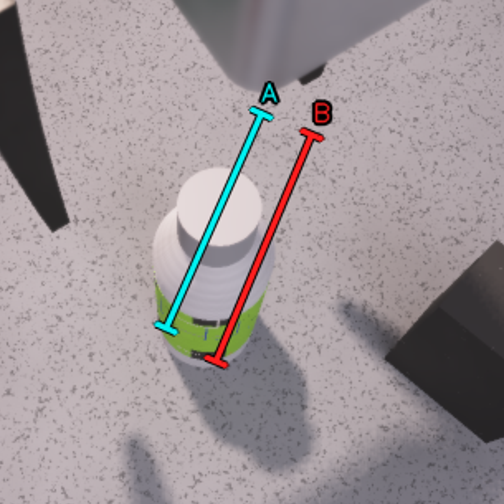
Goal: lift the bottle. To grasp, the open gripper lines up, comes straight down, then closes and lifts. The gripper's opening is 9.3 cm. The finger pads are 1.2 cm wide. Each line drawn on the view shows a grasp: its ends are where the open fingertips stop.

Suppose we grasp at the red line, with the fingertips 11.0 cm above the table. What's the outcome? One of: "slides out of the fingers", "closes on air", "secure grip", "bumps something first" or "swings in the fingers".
slides out of the fingers
